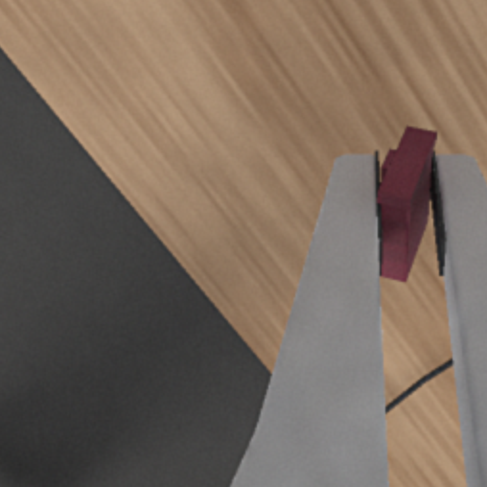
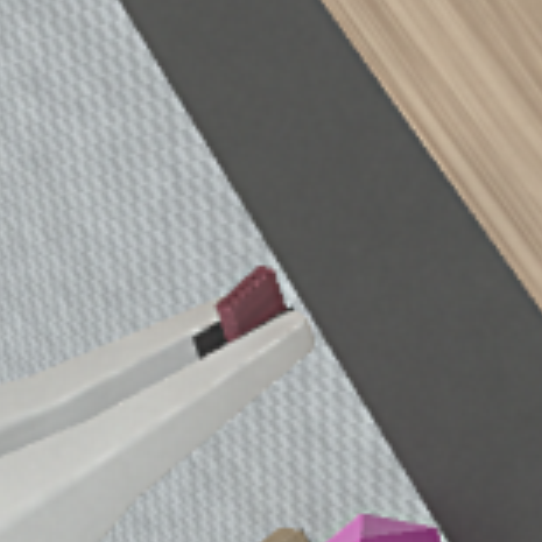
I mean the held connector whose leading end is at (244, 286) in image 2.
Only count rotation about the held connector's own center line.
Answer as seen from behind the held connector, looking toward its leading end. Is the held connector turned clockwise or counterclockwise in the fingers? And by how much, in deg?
18.3° clockwise

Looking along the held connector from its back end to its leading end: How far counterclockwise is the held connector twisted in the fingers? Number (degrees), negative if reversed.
-18.3

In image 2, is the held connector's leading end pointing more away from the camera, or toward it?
Toward

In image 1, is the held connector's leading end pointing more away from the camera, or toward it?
Away

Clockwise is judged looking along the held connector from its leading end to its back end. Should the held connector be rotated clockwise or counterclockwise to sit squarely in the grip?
Clockwise

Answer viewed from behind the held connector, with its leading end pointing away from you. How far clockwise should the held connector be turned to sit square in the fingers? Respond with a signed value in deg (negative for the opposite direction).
-18.3
